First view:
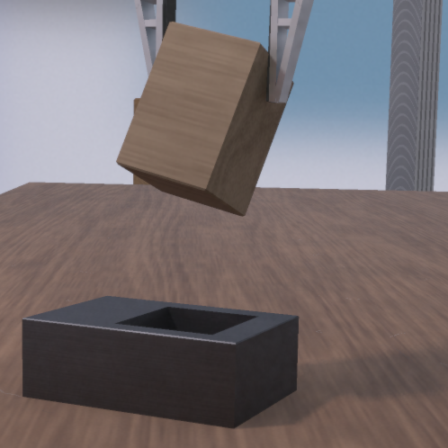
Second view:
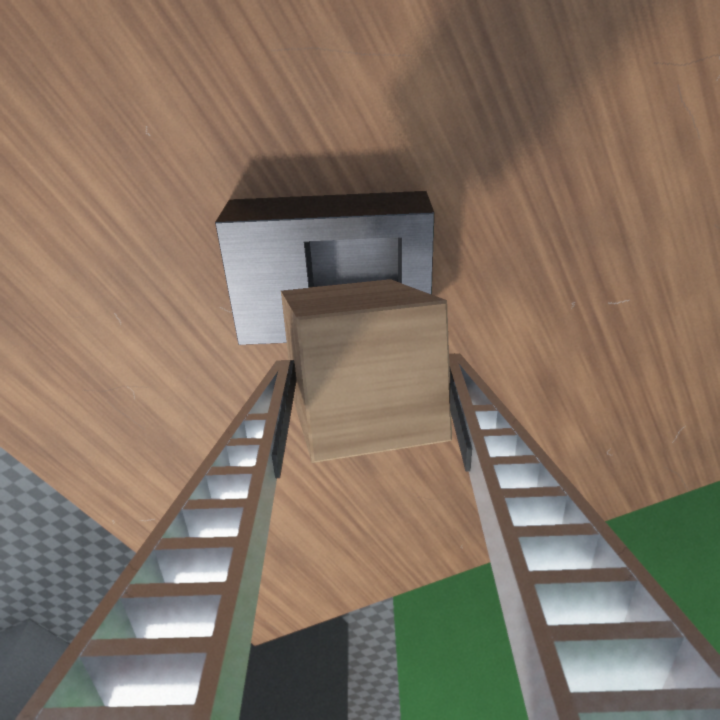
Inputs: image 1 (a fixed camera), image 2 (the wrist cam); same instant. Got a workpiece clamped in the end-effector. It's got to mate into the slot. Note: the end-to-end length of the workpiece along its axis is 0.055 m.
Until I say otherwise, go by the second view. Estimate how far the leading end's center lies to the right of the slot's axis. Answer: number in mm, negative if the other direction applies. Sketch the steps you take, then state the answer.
Leading end at [341, 338], slot at [354, 284]
Gap along the axis ≈ 46.9 mm
Pushed straight in, it lands at [343, 280]
Its miss has a component of 11.9 px to the left
Scale that way ≈ 2.41 px/mm
Offset = 11.9 / 2.41 = 4.9 mm
Final answer: -4.9
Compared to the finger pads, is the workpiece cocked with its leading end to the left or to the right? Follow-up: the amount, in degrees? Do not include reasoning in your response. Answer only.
12° left
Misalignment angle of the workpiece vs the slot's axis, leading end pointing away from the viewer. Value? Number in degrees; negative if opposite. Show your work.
Leading end at [341, 338]
50 mm back along its center line: [374, 377]
If it were straight, that would be at [337, 435]
The difference has a component of 50.0 px toward the viewer
At about 3.01 px/mm, that's 50.0 / 3.01 = 16.6 mm
Its tail end leans asin(16.6 / 50) = 19° that way, so its leading end points away from the viewer
Final answer: +19
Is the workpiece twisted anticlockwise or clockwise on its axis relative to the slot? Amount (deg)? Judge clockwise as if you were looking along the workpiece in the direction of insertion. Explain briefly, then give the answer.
Across its leading end, its midline runs from [288, 345] to [391, 332]
Matched to the slot, that would run from [288, 345] to [391, 332]
So it's rolled about 0°
Final answer: 0°
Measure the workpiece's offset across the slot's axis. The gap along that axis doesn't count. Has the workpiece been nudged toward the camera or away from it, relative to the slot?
Toward it
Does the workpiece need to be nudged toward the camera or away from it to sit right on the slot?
Away from it
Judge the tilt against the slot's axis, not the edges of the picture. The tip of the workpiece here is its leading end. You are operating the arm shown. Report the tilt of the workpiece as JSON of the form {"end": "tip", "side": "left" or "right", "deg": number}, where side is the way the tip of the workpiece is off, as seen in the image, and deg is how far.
{"end": "tip", "side": "left", "deg": 11}
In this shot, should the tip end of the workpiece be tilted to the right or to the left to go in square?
It should be tilted to the right.
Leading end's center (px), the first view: [181, 191]
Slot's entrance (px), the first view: [188, 319]
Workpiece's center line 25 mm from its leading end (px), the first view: [205, 127]
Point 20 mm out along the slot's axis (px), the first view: [189, 265]
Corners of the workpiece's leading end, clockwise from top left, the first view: [117, 164], [204, 190], [242, 216], [161, 191]
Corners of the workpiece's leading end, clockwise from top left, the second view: [282, 292], [388, 281], [394, 381], [294, 395]
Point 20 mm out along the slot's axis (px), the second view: [355, 306]
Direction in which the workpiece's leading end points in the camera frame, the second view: [-0.20, -0.23, 0.95]
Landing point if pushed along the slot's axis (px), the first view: [179, 317]
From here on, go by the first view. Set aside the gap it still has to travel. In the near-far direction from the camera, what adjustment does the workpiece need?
Move it nearer the camera.
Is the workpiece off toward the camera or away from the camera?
away from the camera
